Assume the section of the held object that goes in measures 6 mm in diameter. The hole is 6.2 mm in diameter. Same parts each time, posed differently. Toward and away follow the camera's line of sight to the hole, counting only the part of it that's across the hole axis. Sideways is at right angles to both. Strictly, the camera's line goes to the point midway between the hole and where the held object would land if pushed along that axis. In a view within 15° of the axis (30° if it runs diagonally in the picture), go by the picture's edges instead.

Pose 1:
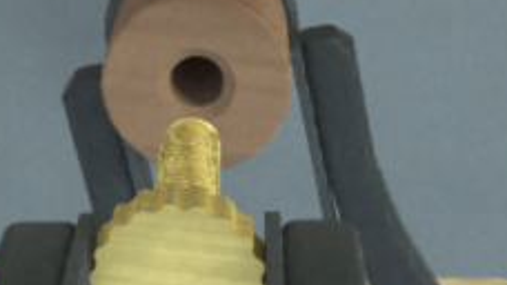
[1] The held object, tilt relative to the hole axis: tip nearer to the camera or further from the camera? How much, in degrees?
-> 0°

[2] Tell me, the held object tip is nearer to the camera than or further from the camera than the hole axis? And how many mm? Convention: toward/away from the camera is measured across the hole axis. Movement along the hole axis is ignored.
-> 0.0 mm

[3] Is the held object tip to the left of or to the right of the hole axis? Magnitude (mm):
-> 0.0 mm

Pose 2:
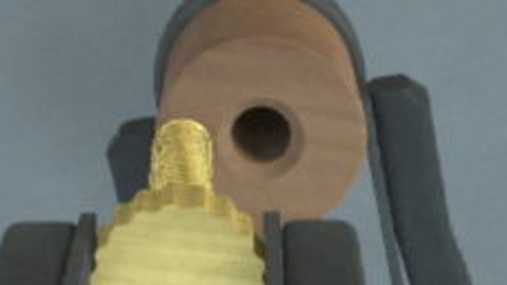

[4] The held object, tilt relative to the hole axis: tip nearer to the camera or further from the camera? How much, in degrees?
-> 2° nearer

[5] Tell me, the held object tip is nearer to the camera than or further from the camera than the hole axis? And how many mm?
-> 0.6 mm further

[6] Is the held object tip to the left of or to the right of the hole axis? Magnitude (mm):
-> 7.9 mm left

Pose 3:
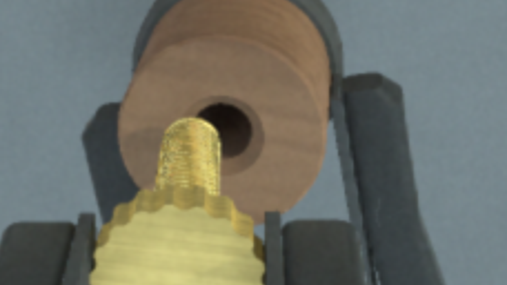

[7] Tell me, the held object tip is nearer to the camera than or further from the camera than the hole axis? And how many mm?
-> 0.8 mm further

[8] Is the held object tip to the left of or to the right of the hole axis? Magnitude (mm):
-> 2.7 mm left

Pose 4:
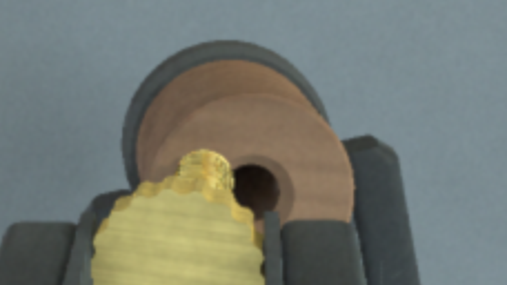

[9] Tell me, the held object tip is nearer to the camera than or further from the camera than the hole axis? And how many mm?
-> 4.1 mm nearer

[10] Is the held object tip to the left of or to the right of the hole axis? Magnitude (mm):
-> 3.6 mm left

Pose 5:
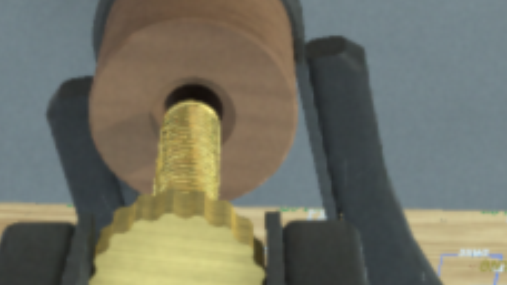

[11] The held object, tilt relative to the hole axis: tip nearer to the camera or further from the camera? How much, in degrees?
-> 0°

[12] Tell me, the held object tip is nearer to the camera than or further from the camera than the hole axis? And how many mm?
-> 0.0 mm

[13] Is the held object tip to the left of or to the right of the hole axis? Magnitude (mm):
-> 0.1 mm left

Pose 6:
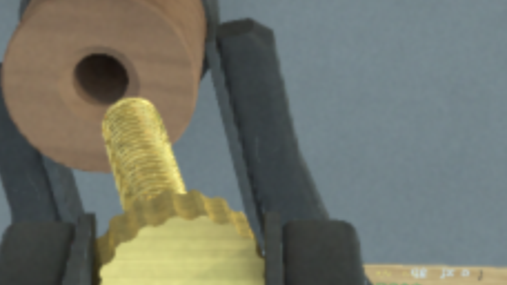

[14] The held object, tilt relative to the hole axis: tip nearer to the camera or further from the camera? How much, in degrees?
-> 1° nearer

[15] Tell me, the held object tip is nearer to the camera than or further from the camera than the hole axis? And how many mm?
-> 1.7 mm nearer

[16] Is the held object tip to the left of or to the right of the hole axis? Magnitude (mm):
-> 4.3 mm right

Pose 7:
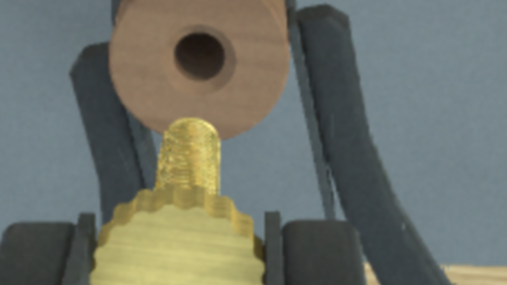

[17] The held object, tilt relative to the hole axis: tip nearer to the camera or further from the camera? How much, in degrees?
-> 0°

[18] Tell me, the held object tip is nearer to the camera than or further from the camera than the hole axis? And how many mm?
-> 0.0 mm

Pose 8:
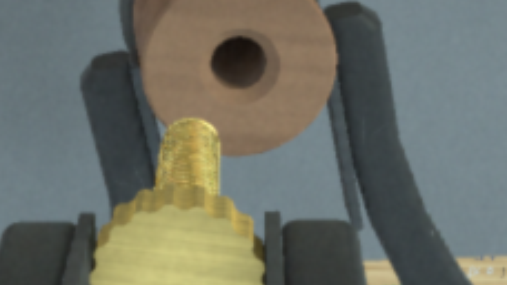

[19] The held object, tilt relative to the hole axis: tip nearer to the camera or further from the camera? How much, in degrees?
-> 2° further

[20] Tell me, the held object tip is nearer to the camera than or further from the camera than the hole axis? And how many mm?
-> 1.7 mm further

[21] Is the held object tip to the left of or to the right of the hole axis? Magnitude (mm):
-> 7.1 mm left
